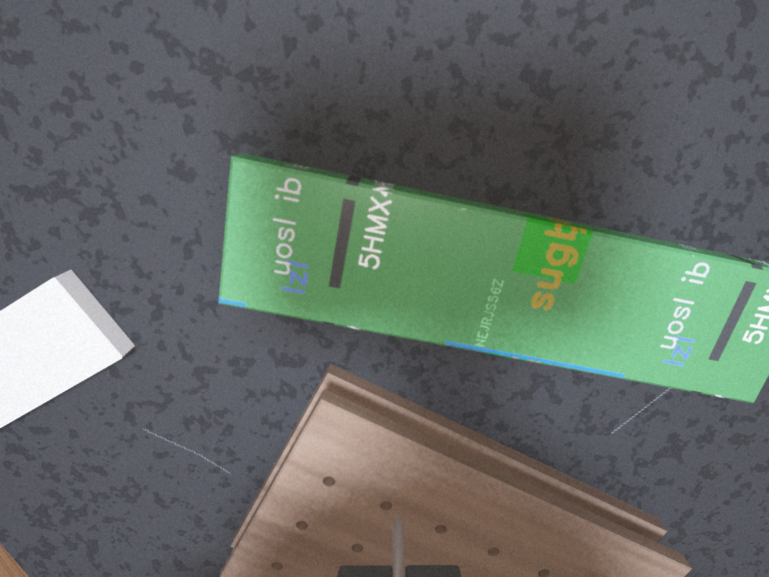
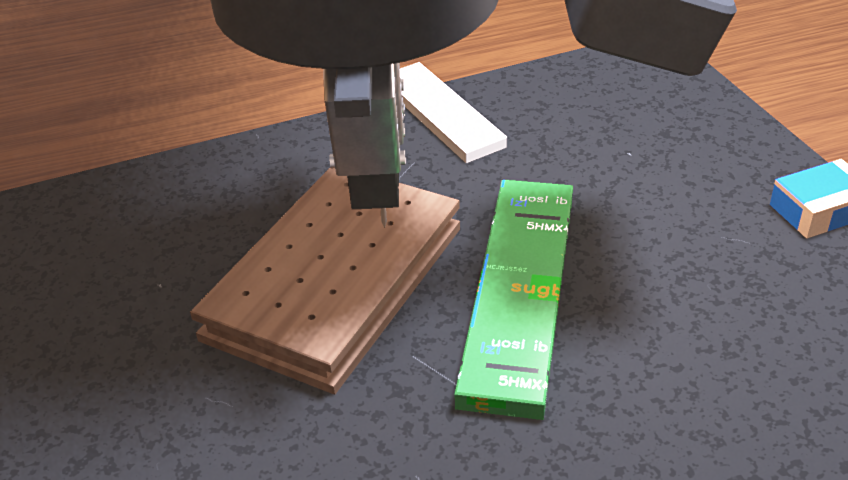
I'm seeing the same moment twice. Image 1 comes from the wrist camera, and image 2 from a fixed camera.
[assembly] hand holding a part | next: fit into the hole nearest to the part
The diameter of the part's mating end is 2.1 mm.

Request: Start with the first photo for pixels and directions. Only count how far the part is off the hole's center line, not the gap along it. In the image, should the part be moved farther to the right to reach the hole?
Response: No
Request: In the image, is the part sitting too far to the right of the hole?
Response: Yes
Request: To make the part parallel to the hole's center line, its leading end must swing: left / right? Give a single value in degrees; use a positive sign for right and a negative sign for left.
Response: 0
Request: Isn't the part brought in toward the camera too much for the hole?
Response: No
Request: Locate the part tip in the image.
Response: [397, 514]
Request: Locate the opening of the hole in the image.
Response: [386, 505]
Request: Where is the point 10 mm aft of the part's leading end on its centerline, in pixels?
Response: [398, 555]
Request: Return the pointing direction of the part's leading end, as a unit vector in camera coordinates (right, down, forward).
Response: [0.00, -0.33, 0.94]
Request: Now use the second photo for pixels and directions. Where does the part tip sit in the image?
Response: [384, 227]
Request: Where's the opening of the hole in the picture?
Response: [390, 223]
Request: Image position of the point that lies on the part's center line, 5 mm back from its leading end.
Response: [383, 216]
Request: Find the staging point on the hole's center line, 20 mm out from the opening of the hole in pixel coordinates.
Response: [386, 178]
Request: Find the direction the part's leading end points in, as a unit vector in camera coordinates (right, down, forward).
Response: [0.03, 0.75, 0.66]
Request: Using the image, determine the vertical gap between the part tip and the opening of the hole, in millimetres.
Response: 0.2 mm
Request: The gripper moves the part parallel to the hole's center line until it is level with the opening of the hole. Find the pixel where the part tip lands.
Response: [384, 228]
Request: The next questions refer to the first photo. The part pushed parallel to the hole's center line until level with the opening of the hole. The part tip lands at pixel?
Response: [397, 513]
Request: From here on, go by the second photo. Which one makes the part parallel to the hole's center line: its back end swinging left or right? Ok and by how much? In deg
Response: Left, 1°
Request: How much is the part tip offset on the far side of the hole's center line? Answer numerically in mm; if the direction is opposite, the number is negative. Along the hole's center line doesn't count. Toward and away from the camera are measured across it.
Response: -2.3
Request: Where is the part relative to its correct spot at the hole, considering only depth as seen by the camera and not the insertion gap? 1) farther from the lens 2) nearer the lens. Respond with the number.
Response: 2
